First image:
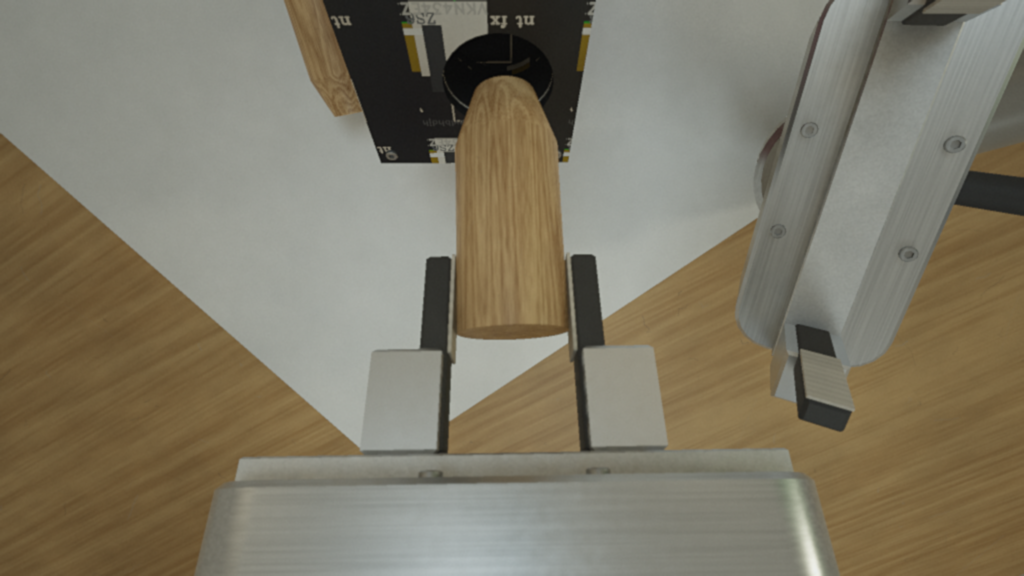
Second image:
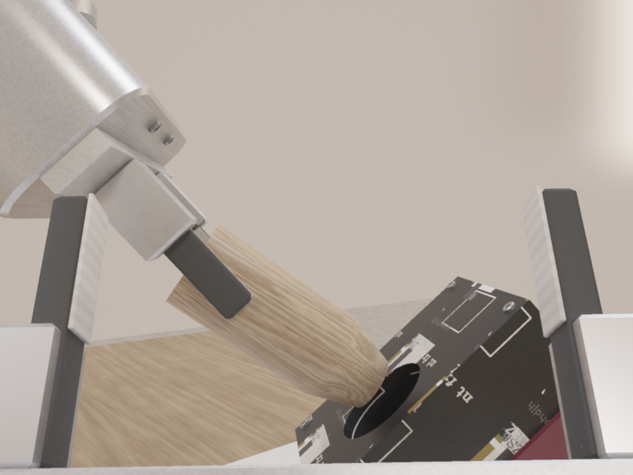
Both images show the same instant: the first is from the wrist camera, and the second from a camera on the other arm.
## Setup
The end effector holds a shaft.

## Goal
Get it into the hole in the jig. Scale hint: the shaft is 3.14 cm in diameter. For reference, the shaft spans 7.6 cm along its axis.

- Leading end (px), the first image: [504, 96]
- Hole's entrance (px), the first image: [498, 83]
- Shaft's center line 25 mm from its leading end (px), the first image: [506, 168]
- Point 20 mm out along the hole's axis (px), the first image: [498, 130]
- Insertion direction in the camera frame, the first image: [-0.01, -0.90, 0.43]
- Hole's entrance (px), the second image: [381, 399]
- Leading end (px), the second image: [371, 383]
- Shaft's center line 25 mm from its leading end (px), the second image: [314, 344]
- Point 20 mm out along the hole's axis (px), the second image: [343, 359]
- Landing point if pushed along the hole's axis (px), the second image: [385, 398]
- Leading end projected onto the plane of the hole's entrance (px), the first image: [504, 80]
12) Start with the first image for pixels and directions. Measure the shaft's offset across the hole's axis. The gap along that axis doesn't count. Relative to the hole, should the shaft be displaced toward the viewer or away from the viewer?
Away from the viewer
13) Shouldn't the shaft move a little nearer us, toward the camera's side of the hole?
No
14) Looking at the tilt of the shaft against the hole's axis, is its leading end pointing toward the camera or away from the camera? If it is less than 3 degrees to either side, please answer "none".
Toward
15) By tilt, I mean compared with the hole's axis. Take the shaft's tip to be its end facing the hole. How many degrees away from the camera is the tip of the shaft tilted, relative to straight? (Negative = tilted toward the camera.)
-12°
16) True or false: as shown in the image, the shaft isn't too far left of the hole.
True
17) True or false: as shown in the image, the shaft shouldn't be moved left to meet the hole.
False
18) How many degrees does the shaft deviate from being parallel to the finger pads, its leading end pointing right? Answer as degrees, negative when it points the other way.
-1
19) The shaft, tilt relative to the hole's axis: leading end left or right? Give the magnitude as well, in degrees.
Left, 1 degree
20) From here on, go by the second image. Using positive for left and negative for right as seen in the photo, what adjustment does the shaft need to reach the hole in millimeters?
+1.4 mm
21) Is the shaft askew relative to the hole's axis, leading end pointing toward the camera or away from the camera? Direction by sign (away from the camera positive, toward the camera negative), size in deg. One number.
1
